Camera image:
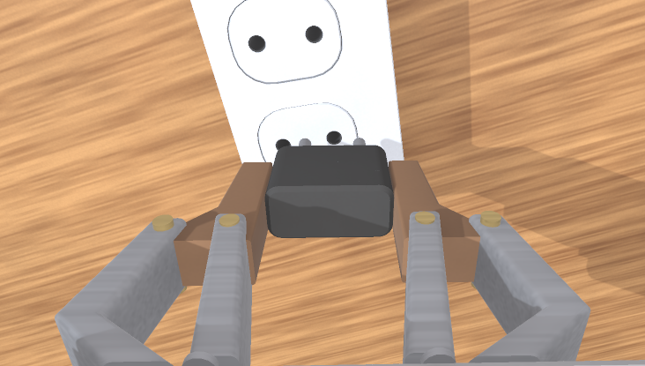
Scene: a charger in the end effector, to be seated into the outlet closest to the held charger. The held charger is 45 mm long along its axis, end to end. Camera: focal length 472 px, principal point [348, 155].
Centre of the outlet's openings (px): [308, 141]
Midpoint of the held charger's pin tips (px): [332, 143]

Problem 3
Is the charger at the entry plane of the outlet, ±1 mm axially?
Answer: No
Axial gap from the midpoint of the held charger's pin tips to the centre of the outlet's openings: 7.3 mm
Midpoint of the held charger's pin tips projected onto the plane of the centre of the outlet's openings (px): [332, 133]

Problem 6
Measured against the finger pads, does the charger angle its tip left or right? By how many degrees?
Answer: 0°

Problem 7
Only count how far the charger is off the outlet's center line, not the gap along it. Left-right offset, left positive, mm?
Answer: -8.5 mm

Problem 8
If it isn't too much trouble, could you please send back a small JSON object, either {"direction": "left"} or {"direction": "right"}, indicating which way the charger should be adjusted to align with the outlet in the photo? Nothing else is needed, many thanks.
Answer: {"direction": "left"}

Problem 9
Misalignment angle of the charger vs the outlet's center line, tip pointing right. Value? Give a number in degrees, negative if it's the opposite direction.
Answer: 1

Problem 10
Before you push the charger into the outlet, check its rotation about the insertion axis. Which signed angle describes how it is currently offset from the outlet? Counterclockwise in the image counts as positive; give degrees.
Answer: -9°

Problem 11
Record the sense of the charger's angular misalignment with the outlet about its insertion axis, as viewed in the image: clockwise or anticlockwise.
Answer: clockwise

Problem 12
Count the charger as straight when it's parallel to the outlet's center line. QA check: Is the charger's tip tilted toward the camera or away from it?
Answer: The tip is tilted 4° away from the camera.

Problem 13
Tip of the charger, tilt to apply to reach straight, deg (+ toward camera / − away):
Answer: 4°

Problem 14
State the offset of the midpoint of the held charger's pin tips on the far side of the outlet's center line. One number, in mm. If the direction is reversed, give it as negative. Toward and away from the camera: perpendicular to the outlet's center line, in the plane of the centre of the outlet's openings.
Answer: -3.8

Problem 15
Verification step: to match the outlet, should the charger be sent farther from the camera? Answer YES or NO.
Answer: YES
